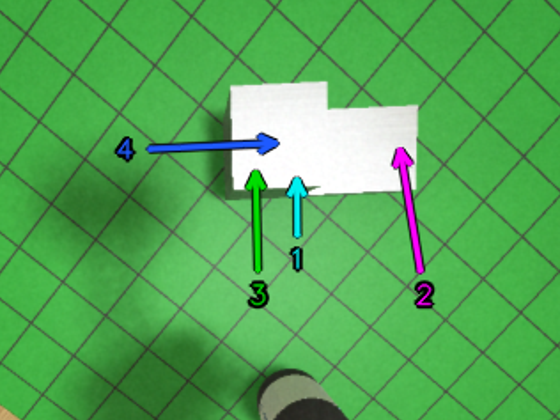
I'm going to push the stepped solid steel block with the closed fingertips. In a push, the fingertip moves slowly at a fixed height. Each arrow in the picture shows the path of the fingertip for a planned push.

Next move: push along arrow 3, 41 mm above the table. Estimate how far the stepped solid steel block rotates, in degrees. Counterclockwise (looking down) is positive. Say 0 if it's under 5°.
-13
